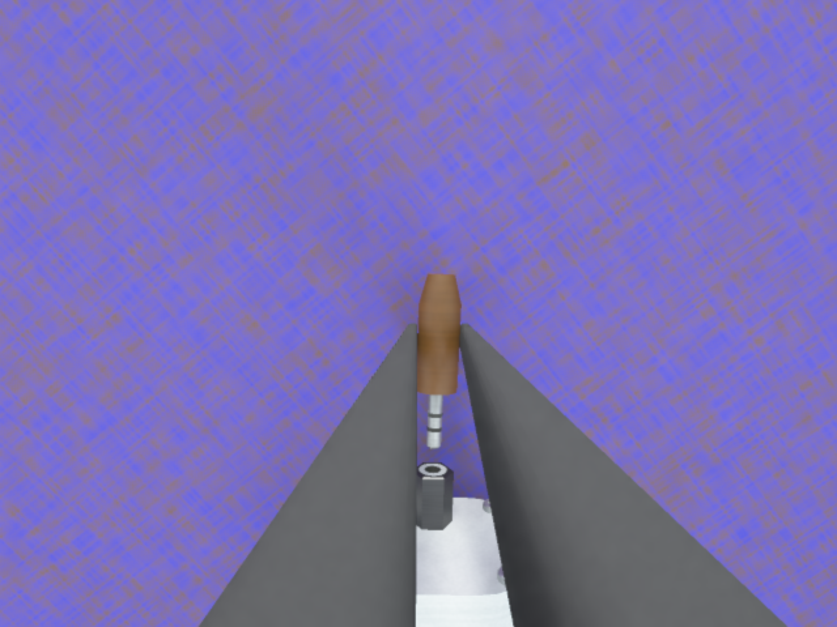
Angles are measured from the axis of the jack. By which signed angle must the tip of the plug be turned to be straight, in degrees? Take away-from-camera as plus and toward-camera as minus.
+6°
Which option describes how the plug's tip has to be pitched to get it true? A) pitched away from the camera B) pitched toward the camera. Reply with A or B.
A
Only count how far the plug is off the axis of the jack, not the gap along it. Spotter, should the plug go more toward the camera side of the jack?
Yes
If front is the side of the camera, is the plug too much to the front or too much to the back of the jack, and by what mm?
Too much to the back, 2.8 mm.
